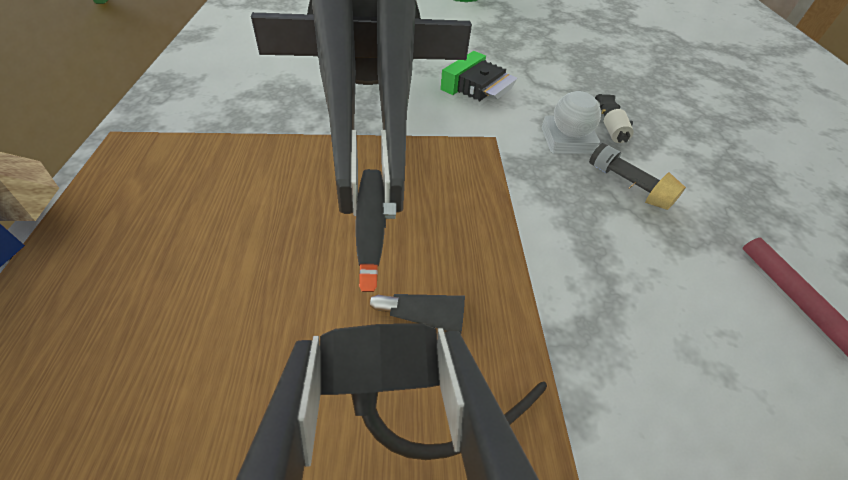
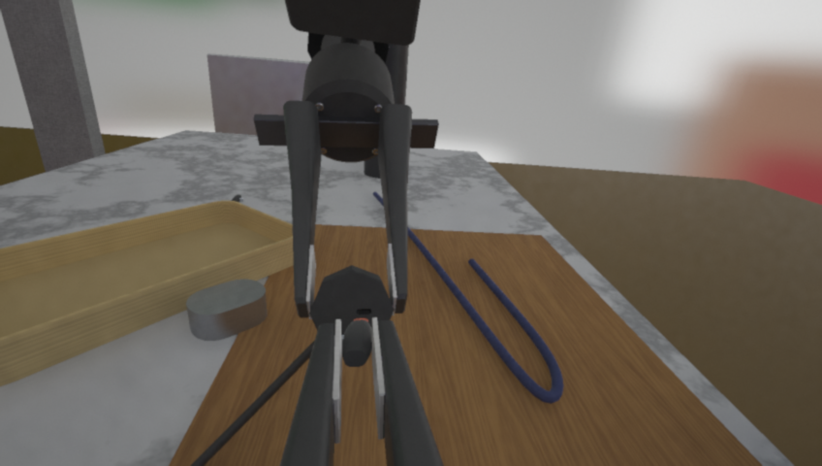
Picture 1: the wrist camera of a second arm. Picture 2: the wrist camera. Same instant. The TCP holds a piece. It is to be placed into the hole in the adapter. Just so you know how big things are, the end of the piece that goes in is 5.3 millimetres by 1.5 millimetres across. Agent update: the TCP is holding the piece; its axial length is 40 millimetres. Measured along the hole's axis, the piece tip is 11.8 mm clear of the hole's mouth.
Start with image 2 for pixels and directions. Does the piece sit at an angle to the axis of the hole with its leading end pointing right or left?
Right

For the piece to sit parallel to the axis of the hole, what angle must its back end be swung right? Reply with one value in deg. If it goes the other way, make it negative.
4

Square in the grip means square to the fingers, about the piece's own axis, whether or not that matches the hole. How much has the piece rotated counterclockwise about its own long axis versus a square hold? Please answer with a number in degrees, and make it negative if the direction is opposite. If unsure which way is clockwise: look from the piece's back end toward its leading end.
0

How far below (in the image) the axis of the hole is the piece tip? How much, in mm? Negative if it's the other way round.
0.3

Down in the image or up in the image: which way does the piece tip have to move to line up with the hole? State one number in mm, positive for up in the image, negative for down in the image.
0.3
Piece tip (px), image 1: (367, 291)
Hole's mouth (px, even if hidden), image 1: (363, 332)
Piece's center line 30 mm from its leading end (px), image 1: (371, 199)
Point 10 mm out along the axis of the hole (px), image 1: (362, 297)
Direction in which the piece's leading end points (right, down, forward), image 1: [0.01, 0.94, -0.33]
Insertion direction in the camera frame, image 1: [0.07, 0.95, -0.32]
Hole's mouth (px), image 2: (364, 311)
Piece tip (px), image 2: (360, 320)
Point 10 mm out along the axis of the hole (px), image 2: (364, 318)
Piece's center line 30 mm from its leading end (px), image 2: (356, 346)
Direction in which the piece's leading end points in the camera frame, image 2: [-0.09, -0.04, 1.00]
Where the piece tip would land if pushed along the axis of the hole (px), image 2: (359, 312)
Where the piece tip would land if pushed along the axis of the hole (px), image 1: (369, 331)
